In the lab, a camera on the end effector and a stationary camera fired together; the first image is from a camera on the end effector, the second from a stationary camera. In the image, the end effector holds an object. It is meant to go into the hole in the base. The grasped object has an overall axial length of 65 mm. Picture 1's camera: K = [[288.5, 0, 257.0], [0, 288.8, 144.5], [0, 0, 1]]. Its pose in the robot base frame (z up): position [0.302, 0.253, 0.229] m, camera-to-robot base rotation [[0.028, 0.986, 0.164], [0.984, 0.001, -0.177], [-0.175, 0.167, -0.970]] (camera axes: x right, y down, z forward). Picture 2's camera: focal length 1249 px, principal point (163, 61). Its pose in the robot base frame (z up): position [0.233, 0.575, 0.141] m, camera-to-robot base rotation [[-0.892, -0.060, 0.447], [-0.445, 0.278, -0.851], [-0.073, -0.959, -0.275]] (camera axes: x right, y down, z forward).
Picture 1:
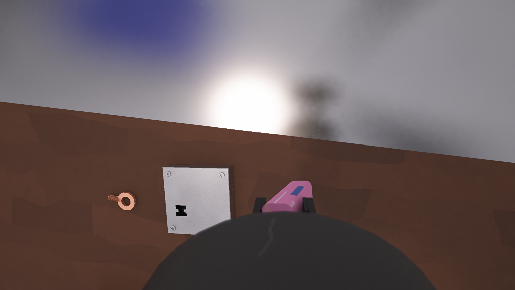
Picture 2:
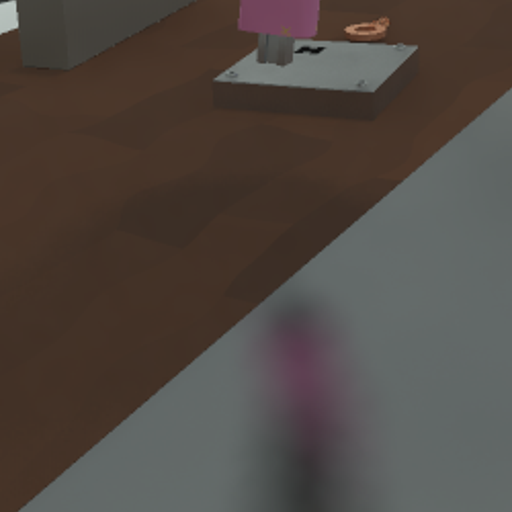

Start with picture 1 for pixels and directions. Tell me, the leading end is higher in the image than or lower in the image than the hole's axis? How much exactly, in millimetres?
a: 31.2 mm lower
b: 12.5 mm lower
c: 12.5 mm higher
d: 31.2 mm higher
d
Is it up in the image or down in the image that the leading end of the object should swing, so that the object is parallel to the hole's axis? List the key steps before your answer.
Leading end at (303, 193)
30 mm back along its center line: (294, 205)
If it were straight, that would be at (302, 210)
The difference has a component of 3.9 px up in the image
At about 1.63 px/mm, that's 3.9 / 1.63 = 2.4 mm
Its tail end leans asin(2.4 / 30) = 5° that way, so its leading end points down in the image
=> Up
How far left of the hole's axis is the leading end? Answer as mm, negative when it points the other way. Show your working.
Leading end at (303, 193), hole at (180, 210)
Gap along the axis ≈ 27.2 mm
Pushed straight in, it lands at (304, 181)
Its miss has a component of 123.8 px right
Scale that way ≈ 1.2 px/mm
Offset = 123.8 / 1.2 = 103.2 mm
=> -103.2
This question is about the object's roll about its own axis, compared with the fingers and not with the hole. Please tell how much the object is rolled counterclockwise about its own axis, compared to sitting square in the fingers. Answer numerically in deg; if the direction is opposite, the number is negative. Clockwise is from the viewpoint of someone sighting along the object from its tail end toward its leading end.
+3
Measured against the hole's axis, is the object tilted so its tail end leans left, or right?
Left
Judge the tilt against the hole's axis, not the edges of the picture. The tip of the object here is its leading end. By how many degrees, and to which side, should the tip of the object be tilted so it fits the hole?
10° to the left
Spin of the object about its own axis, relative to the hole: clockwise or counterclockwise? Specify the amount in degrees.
4 deg counterclockwise
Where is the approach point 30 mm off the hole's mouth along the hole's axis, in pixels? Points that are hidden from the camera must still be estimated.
(163, 226)
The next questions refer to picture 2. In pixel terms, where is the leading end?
(274, 62)
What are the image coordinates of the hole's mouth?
(310, 50)
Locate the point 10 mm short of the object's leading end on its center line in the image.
(277, 29)
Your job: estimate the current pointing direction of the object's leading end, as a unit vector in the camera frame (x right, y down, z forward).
[-0.08, 0.98, 0.17]
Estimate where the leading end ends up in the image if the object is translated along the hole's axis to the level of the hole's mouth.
(278, 149)
